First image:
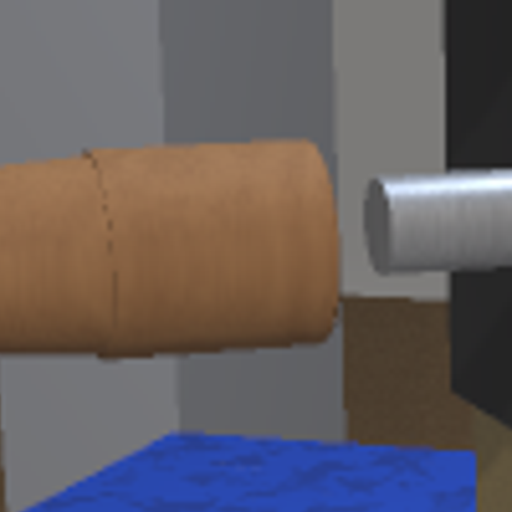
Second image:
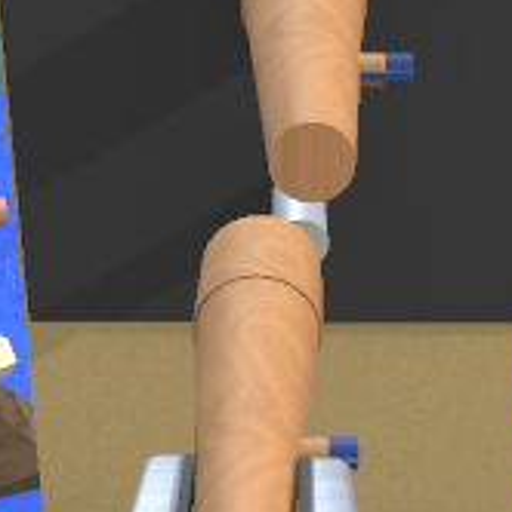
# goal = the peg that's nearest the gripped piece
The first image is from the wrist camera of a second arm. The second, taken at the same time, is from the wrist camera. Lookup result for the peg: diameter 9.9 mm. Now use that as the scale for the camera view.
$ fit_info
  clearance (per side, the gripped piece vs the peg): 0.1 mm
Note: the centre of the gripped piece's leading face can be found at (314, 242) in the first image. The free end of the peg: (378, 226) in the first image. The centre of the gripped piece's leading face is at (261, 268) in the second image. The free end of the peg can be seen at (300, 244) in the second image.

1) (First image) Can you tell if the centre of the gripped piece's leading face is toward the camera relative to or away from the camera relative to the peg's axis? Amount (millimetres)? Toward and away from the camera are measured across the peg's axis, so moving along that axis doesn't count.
away, 7.2 mm
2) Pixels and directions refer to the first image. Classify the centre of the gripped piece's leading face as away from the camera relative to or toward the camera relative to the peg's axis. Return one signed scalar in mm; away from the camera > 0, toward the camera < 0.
7.2
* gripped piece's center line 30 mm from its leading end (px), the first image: (23, 260)
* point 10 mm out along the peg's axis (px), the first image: (282, 232)
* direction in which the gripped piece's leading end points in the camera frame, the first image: [0.94, -0.11, 0.33]
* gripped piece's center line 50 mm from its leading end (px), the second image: (251, 425)
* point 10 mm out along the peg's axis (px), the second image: (301, 269)
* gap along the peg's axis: 4.8 mm
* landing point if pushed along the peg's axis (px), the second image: (261, 256)
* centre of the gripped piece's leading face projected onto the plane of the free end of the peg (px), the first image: (358, 239)
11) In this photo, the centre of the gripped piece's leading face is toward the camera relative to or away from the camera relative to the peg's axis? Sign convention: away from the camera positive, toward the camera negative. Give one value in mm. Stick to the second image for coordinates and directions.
2.3
